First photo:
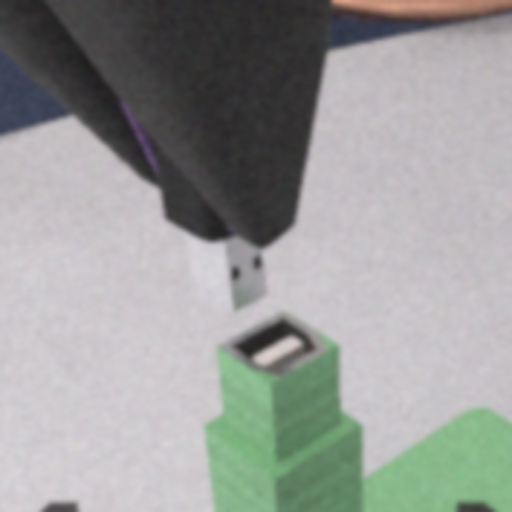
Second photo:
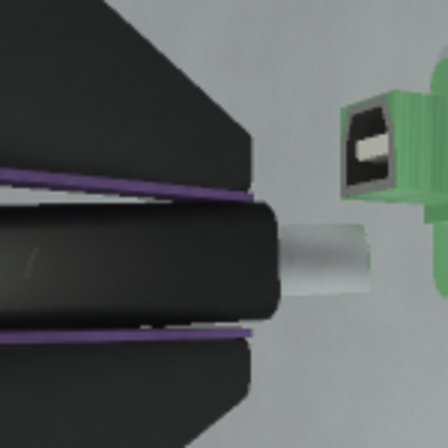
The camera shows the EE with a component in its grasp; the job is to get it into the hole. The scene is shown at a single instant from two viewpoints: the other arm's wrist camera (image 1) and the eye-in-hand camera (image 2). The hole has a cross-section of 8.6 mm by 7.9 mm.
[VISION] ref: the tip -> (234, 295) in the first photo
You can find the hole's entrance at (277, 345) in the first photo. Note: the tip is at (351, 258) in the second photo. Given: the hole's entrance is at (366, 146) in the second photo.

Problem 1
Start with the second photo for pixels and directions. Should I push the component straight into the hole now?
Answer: Not yet. Swing the component's back end 3° toward the top of the picture, pivoting on its tip. Move the component 12.4 mm toward the top of the picture and 1.2 mm to the near side. Then slide it straight in.
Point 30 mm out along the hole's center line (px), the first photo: (262, 126)
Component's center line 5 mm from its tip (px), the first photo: (229, 262)
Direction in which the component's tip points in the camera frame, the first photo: [0.10, 0.77, 0.63]
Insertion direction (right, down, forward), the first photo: [0.06, 0.75, 0.66]
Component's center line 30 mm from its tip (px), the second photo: (87, 267)
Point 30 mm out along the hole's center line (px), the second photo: (100, 123)
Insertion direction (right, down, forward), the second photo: [0.90, 0.01, 0.44]
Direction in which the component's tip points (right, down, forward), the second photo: [0.90, -0.05, 0.44]
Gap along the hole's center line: 0.3 mm
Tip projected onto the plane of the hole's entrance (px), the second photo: (354, 258)
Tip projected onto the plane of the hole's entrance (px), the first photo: (234, 297)
